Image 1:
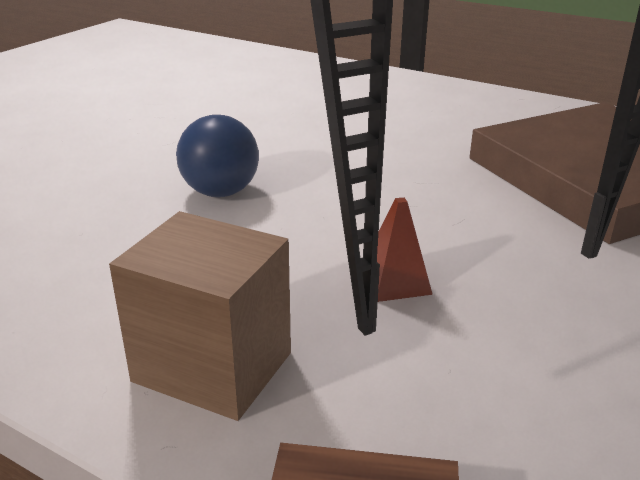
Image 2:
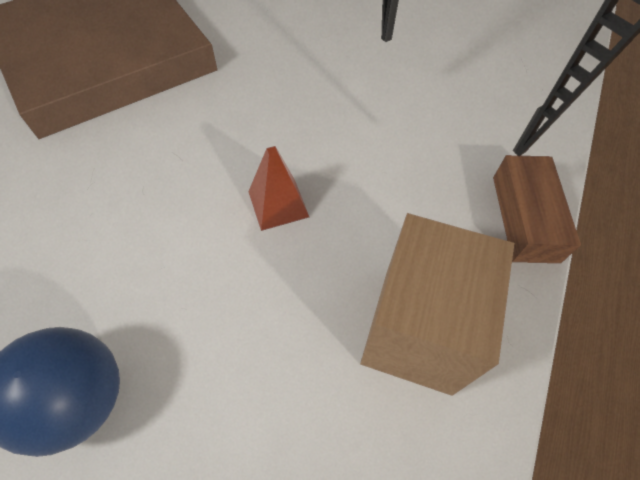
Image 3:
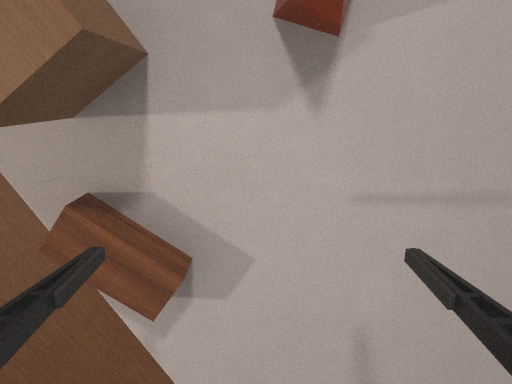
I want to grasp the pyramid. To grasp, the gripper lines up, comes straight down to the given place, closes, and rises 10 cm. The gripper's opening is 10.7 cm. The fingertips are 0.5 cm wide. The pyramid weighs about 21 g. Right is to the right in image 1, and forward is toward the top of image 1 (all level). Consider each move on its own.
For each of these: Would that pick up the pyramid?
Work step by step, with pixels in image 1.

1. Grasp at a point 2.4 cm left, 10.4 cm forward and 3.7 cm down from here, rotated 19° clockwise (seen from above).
Open fingertips: (301, 243) and (488, 228)
Their height above the table: 3.0 cm
Way in: clear.
The fingers overlap it by 2.3 cm from their tips.
Width at the pads: 1.6 cm
Once gripped, the pads press on it about 15° from head-on.
Weight: about 21 g
Center of mass: (396, 258), 0.0 cm horizontally from the middle of where it's gripped
The pads can hold that.
Answer: Yes

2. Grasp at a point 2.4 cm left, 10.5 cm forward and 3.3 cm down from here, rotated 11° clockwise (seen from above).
Open fingertips: (304, 242) and (484, 215)
Their height above the table: 3.5 cm
Way in: clear.
The fingers overlap it by 1.9 cm from their tips.
Width at the pads: 1.4 cm
Once gripped, the pads press on it about 15° from head-on.
Weight: about 21 g
Center of mass: (396, 258), 0.2 cm horizontally from the middle of where it's gripped
The pads can hold that.
Answer: Yes
